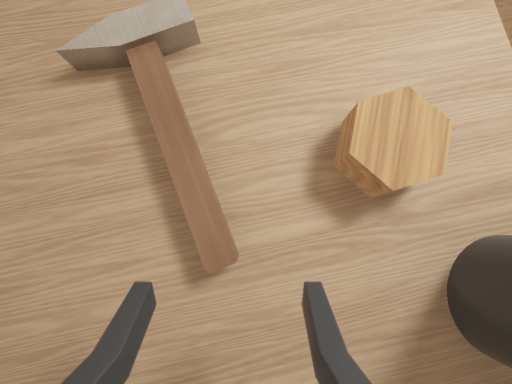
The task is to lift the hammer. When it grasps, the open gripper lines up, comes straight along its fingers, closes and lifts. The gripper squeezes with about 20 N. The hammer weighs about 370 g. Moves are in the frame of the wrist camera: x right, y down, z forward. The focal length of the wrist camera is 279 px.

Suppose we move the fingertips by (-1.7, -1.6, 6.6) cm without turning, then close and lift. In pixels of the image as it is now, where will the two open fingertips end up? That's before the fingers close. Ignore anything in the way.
(165, 231) and (259, 231)

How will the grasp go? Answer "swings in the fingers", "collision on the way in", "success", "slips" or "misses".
swings in the fingers

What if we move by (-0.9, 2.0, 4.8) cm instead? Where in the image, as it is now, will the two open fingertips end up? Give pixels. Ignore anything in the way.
(168, 298) and (272, 298)

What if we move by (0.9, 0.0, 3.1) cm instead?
(194, 271) and (310, 271)

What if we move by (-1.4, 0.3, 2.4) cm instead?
(143, 281) and (266, 281)

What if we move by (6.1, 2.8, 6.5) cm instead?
(287, 299) and (380, 299)

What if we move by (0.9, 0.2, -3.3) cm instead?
(145, 341) and (354, 341)
